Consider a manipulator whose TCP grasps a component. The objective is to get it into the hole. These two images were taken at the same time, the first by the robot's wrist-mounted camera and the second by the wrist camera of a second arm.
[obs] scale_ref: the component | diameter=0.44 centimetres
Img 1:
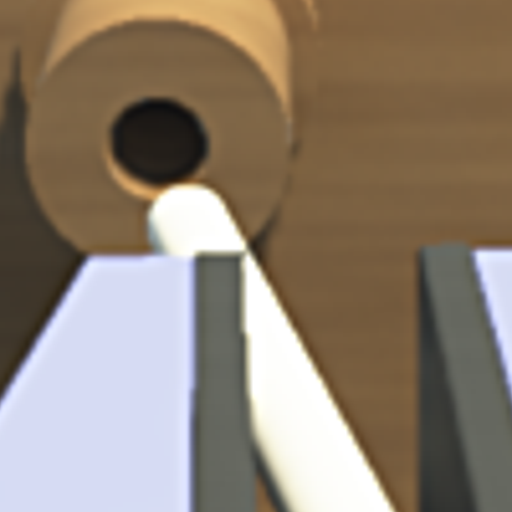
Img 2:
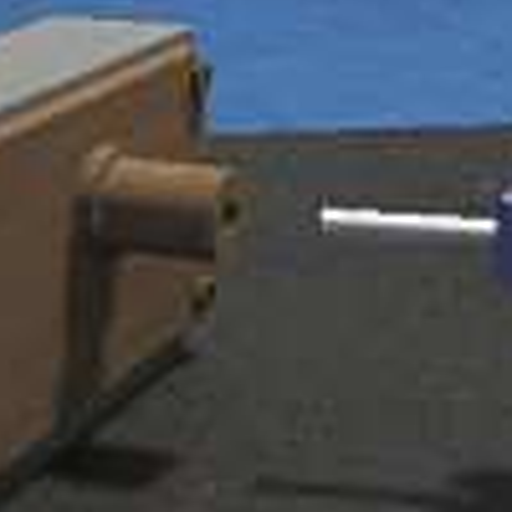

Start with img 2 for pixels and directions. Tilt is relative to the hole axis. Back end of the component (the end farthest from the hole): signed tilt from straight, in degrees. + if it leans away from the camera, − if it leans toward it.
10°
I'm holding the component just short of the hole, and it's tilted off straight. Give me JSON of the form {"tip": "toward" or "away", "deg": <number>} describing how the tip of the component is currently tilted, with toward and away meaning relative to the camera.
{"tip": "toward", "deg": 10}
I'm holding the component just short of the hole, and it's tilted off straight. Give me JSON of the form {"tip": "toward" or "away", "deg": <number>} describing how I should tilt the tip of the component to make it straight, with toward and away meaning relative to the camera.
{"tip": "away", "deg": 10}
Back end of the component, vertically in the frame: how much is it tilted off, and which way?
3°, up
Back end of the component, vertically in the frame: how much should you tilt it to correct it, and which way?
3°, down
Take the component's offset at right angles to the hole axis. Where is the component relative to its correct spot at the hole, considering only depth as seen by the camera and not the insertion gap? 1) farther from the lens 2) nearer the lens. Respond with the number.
1
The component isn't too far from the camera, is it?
Yes, it is.
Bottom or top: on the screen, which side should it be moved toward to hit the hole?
bottom
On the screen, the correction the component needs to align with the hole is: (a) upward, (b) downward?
(b) downward
